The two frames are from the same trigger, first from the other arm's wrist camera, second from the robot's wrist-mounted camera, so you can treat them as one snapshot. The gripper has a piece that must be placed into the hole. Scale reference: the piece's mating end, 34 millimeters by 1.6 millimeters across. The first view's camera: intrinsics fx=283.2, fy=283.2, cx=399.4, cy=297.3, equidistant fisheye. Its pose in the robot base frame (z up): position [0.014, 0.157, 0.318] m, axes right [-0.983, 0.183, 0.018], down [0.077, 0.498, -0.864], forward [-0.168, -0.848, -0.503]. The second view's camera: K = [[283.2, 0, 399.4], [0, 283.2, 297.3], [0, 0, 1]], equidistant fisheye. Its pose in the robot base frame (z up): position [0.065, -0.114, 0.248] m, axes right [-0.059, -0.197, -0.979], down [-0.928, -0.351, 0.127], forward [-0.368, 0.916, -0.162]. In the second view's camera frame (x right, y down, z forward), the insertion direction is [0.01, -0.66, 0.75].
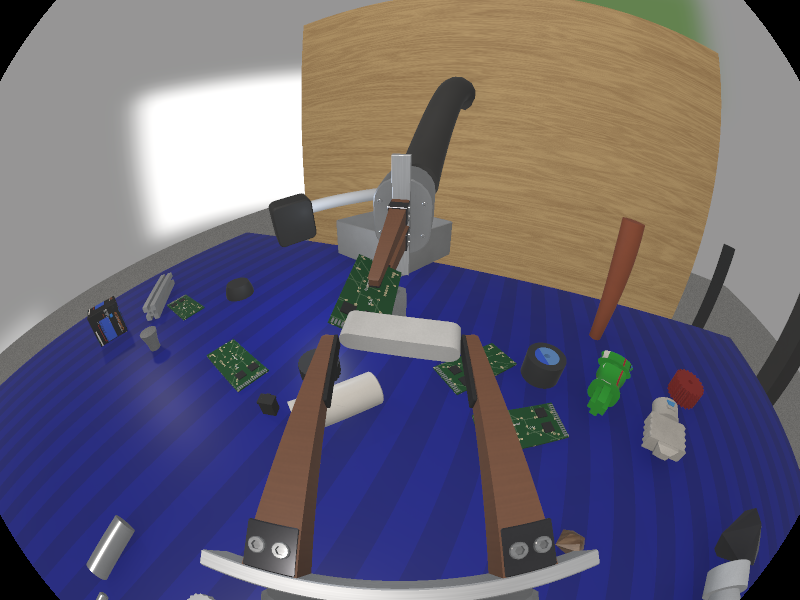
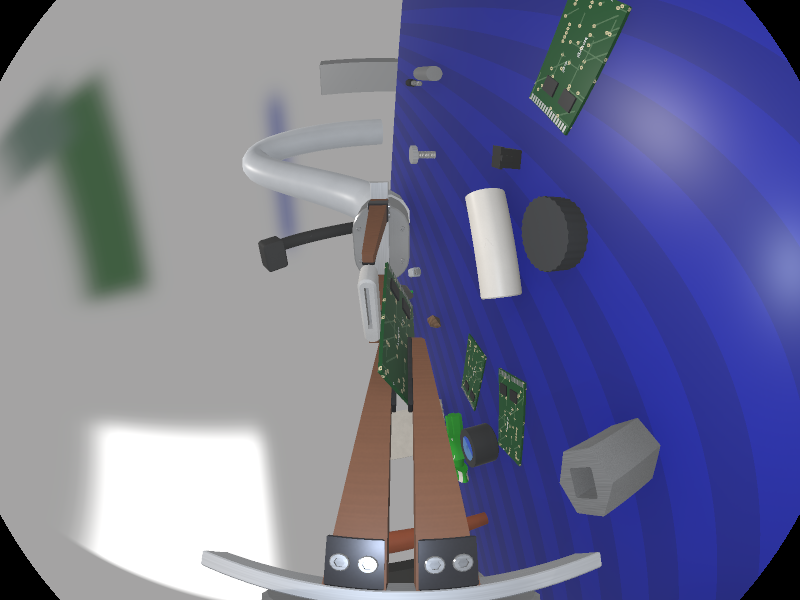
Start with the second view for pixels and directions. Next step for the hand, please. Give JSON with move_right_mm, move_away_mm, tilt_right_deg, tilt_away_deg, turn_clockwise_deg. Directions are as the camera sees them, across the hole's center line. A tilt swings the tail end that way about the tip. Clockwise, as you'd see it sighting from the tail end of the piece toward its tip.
{"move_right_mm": -17.1, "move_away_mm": 24.4, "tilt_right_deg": 0, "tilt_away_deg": 1, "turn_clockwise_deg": 24}
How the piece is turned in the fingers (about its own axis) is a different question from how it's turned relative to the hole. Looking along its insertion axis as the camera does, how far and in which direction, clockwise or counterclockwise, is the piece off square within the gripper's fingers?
It's 23.7° counterclockwise off square in the fingers.
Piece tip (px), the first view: (355,334)
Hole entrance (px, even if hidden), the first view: (393,320)
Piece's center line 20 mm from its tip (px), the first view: (364,309)
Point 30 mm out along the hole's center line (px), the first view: (403,281)
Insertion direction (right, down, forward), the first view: [-0.17, 0.66, -0.73]
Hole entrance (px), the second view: (368,310)
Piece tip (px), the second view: (399,285)
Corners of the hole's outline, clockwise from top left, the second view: (363,288), (368,288), (372,329), (368,329)
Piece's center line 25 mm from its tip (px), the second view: (399,317)
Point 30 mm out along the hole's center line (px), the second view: (364,348)
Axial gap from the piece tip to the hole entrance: 4.2 mm
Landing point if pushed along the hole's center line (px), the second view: (399,281)
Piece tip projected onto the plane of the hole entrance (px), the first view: (353,339)
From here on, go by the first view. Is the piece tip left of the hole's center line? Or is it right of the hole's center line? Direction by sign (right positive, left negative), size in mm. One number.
-16.7
